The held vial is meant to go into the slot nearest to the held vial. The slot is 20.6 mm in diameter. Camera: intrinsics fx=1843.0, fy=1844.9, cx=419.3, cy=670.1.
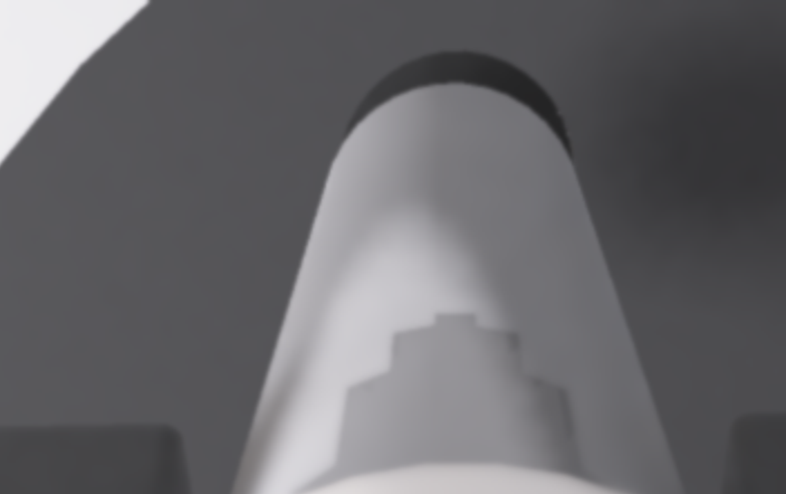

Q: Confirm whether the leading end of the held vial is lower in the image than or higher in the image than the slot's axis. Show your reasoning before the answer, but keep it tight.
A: Tip at (452, 215), slot at (456, 175)
Gap along the axis ≈ 24.2 mm
Pushed straight in, it lands at (442, 168)
Its miss has a component of 7.3 px up in the image
Scale that way ≈ 11.82 px/mm
Offset = 7.3 / 11.82 = 0.6 mm
So: higher
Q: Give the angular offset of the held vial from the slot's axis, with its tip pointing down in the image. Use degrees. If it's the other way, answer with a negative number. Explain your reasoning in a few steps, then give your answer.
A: Tip at (452, 215)
50 mm back along its center line: (455, 422)
If it were straight, that would be at (485, 388)
The difference has a component of 34.3 px down in the image
At about 19.5 px/mm, that's 34.3 / 19.5 = 1.8 mm
Its rear end leans asin(1.8 / 50) = 2° that way, so its tip points up in the image
So: -2
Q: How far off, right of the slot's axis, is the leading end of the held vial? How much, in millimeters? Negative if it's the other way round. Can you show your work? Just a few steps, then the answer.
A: Tip at (452, 215), slot at (456, 175)
Gap along the axis ≈ 24.2 mm
Pushed straight in, it lands at (442, 168)
Its miss has a component of 14.2 px left
Scale that way ≈ 11.51 px/mm
Offset = 14.2 / 11.51 = 1.2 mm
So: -1.2
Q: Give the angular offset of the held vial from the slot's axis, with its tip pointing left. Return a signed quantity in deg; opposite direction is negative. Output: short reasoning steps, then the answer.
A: Tip at (452, 215)
50 mm back along its center line: (455, 422)
If it were straight, that would be at (485, 388)
The difference has a component of 29.8 px left
At about 19.97 px/mm, that's 29.8 / 19.97 = 1.5 mm
Its rear end leans asin(1.5 / 50) = 2° that way, so its tip points right
So: -2
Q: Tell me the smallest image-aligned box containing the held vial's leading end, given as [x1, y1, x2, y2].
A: [336, 96, 567, 329]
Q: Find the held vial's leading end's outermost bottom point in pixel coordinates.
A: (451, 329)
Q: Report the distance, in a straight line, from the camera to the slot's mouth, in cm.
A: 16.6 cm
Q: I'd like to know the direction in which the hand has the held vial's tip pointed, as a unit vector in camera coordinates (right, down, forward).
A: [0.01, -0.43, 0.90]
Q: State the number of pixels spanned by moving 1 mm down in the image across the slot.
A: 11.8
